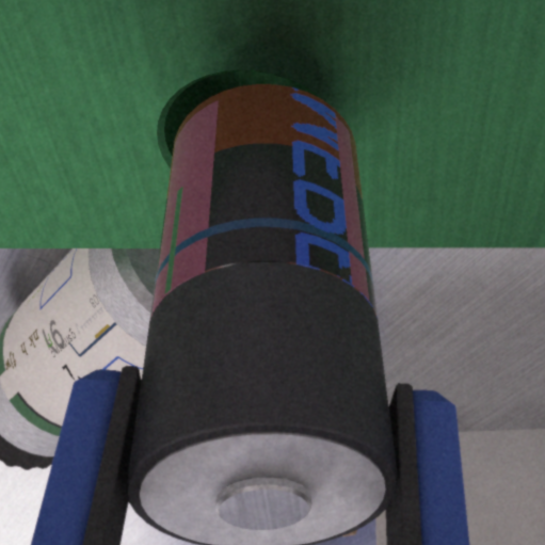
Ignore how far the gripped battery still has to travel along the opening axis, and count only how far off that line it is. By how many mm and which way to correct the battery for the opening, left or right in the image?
2.4 mm left
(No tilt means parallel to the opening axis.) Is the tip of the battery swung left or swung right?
It's swung left.
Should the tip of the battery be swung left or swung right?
It should be swung right.
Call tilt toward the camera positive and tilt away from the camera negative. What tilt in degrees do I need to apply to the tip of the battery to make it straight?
+4°
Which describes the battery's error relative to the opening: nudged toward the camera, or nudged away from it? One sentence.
It's nudged toward the camera.
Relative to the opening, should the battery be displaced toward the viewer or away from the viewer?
Away from the viewer
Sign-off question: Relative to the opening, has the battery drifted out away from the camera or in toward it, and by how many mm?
In toward the camera, 4.3 mm
